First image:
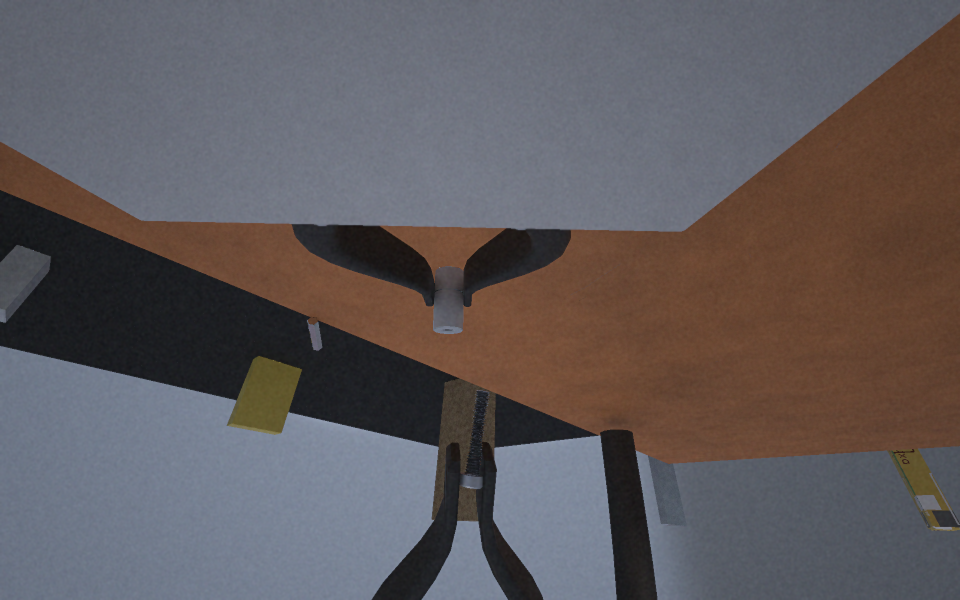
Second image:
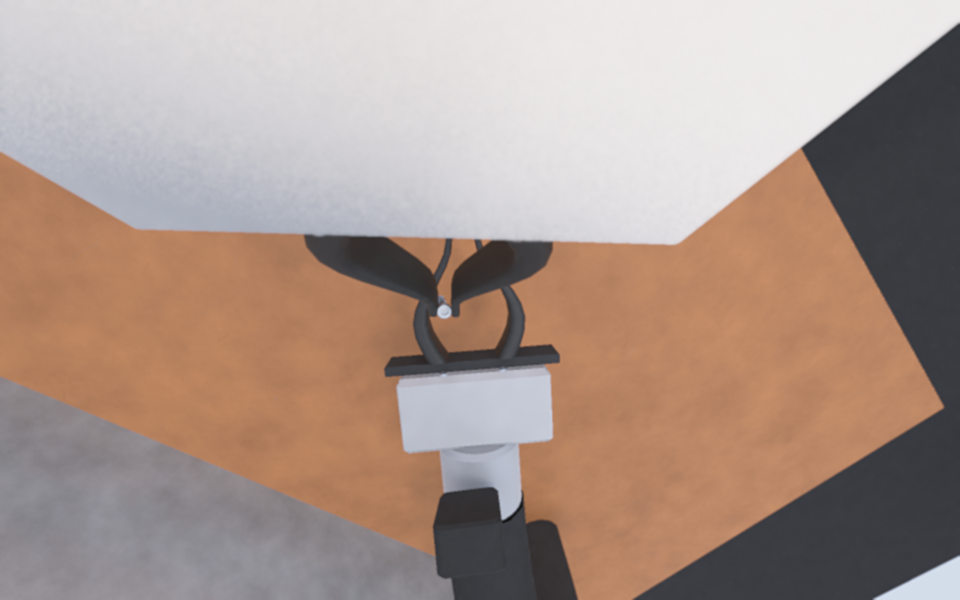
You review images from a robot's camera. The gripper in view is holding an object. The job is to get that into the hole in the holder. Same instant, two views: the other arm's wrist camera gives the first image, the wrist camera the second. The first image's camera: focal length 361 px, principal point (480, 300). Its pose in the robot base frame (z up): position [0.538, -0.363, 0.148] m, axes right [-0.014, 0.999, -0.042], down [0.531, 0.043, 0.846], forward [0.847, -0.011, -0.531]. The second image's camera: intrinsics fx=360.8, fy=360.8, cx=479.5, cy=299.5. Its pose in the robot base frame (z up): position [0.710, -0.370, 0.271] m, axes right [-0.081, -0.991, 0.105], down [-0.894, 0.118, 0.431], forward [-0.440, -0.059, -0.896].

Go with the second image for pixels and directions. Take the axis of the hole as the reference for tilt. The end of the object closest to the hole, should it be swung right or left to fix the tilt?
It should be swung right.
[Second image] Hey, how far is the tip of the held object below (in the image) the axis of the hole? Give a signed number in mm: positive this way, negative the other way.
+43.5
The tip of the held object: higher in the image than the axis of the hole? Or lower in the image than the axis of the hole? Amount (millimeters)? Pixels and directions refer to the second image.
Lower, 43.5 mm
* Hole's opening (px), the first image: (447, 330)
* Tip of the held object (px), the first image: (483, 390)
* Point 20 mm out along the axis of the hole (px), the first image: (446, 379)
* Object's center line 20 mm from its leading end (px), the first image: (472, 468)
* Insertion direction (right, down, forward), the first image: [0.00, -0.95, 0.31]
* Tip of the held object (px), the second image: (440, 299)
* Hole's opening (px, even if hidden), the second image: (460, 207)
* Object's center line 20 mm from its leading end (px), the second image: (443, 309)
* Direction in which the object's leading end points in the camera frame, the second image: [-0.18, -0.21, 0.96]
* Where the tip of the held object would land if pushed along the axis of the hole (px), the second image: (443, 288)
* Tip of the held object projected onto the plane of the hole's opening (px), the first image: (482, 298)
